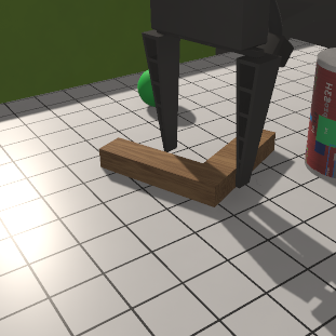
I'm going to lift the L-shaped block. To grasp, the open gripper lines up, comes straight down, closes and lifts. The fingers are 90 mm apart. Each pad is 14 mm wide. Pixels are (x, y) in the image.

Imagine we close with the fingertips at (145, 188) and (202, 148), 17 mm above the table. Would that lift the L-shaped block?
Yes
